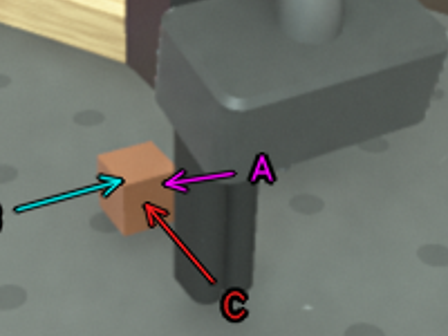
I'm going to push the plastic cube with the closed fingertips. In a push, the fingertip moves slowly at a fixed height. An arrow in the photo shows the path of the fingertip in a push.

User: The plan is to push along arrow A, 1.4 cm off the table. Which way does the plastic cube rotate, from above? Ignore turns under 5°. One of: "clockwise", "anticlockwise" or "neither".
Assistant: clockwise
